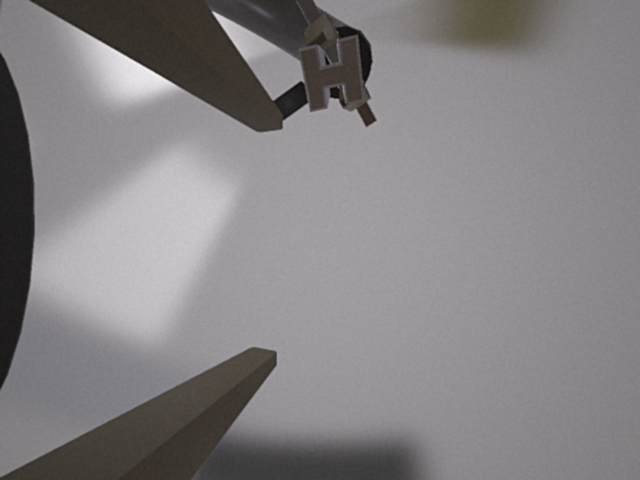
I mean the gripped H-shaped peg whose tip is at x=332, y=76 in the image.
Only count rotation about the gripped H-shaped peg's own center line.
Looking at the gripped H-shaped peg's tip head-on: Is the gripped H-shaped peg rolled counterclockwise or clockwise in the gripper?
clockwise
